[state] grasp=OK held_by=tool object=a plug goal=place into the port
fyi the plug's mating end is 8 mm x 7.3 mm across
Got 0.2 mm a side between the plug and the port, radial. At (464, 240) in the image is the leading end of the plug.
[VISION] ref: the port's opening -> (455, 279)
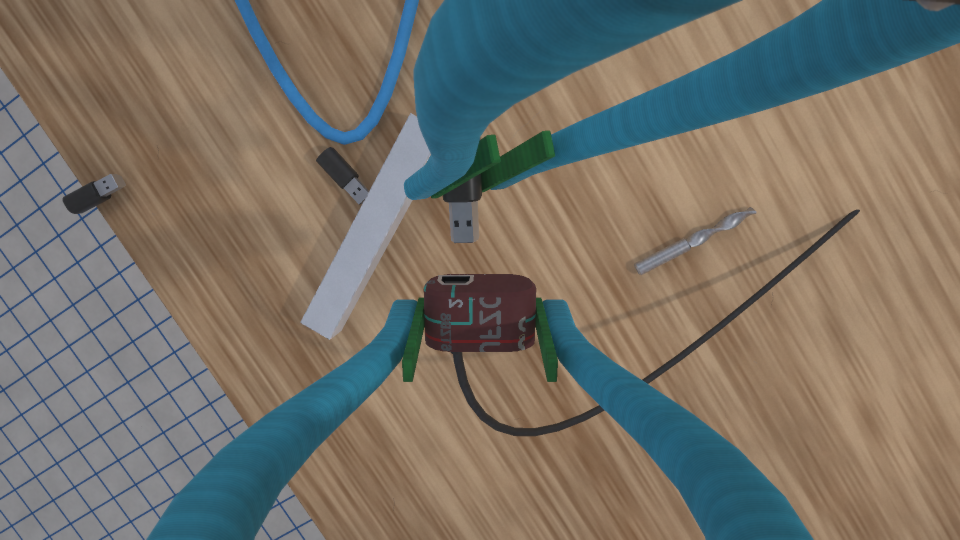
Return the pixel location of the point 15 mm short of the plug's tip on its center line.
(462, 188)

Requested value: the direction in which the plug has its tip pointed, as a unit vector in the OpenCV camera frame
[0.05, 0.96, 0.29]

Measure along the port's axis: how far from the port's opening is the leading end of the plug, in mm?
12.4 mm

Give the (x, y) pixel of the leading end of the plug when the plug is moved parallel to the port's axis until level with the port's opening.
(465, 280)

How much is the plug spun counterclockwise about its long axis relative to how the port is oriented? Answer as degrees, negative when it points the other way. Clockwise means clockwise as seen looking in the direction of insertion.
-3.6

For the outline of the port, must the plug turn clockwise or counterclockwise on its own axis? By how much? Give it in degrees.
counterclockwise, 3.6 degrees

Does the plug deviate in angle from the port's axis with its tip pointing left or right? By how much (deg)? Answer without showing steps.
right, 2.6 degrees
